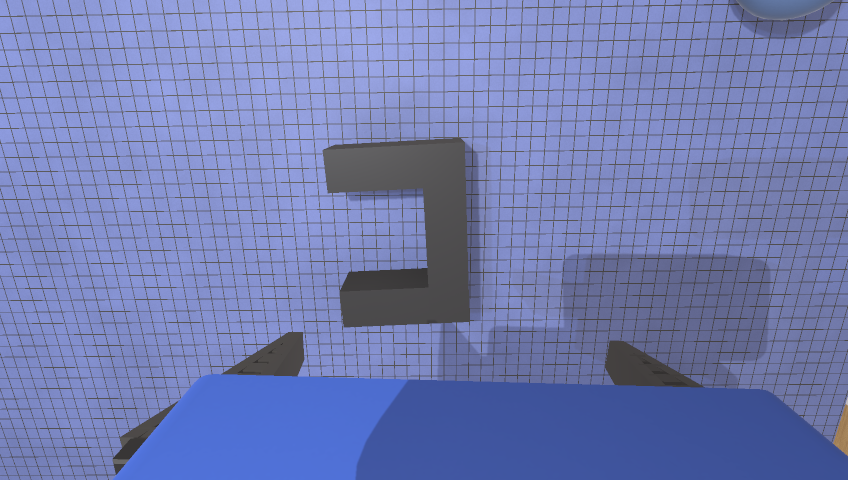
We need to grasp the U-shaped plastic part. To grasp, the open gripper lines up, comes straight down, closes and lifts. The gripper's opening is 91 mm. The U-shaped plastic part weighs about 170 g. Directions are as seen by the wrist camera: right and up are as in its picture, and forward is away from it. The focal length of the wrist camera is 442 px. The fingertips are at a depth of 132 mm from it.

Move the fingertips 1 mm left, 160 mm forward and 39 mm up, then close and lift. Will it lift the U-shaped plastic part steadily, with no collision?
Yes.

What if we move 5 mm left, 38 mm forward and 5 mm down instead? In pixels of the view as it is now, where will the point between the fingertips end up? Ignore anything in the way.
(434, 337)

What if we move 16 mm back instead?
(459, 364)

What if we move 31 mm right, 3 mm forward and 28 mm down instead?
(556, 438)

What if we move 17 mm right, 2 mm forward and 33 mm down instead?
(511, 456)
